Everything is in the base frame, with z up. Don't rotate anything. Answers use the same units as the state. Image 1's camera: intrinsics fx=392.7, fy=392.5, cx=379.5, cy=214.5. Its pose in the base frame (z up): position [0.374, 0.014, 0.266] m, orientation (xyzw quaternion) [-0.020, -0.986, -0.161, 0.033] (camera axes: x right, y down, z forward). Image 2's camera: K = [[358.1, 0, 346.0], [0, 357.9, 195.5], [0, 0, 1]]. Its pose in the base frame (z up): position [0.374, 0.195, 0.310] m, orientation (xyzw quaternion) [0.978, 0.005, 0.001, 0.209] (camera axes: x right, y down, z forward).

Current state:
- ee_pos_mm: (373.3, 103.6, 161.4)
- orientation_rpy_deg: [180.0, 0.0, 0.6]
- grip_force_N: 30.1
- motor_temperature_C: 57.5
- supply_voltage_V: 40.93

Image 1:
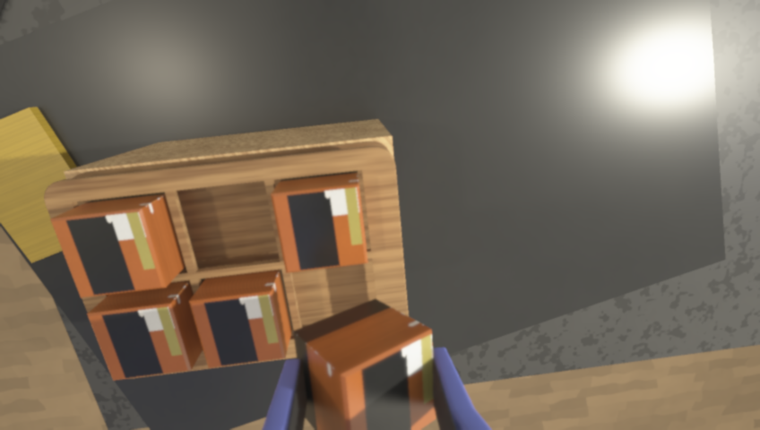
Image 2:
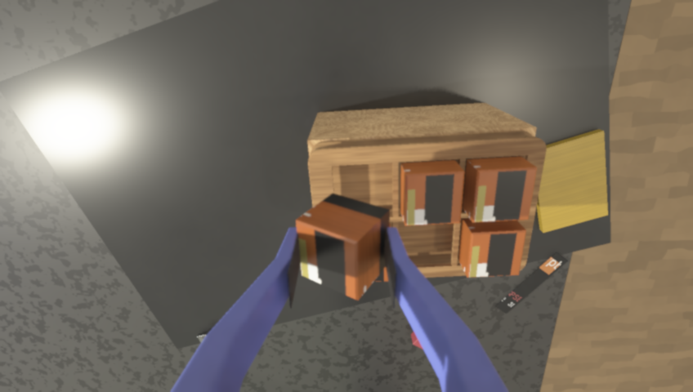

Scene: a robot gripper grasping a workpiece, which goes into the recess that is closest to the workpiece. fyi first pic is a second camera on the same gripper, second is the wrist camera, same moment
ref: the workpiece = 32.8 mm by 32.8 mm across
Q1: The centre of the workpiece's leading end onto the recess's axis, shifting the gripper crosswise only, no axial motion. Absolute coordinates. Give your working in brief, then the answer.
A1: Now at (373.3, 103.6, 161.4)
Move by (2.8, 1.9, 0.0)
x: 373.3 + 2.8 = 376.1
y: 103.6 + 1.9 = 105.5
z: 161.4 + 0.0 = 161.4
Final answer: (376.1, 105.5, 161.4)
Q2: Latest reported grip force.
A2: 30.1 N
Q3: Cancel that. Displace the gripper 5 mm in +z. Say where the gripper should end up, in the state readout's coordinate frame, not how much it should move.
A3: (373.3, 103.6, 166.4)
